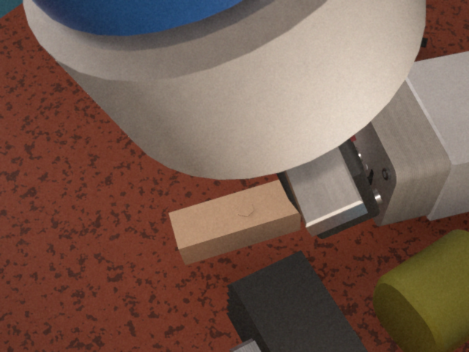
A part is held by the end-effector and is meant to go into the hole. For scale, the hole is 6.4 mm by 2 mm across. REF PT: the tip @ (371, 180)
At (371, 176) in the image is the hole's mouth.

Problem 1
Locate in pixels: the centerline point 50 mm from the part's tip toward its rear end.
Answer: (231, 222)

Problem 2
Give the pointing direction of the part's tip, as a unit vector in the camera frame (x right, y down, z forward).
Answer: [0.96, -0.29, 0.06]

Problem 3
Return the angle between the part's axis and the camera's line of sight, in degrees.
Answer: 76°

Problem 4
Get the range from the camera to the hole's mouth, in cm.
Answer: 23.4 cm

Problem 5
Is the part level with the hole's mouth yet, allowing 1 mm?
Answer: Yes

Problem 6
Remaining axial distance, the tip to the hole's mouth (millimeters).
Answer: 0.6 mm

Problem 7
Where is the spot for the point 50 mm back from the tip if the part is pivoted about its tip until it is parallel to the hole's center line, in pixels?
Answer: (230, 212)

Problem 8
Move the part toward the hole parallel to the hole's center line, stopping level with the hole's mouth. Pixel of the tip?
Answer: (373, 179)

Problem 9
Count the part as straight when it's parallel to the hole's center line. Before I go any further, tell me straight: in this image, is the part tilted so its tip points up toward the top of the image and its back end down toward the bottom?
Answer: Yes

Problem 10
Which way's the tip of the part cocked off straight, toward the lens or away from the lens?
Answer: Toward

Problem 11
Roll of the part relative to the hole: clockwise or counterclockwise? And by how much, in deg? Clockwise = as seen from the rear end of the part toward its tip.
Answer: Hard to tell from this view: probably between 12° clockwise and 17° counterclockwise. A closer look or another angle would help.

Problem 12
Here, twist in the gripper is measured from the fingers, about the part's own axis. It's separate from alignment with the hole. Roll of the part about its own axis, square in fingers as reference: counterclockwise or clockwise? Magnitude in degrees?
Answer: Can't tell exactly from this view: somewhere between 22° clockwise and 7° counterclockwise. A closer look or another angle would help.

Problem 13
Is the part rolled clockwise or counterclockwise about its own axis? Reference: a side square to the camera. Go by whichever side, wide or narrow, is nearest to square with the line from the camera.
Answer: Counterclockwise

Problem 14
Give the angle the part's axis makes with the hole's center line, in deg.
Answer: 7°
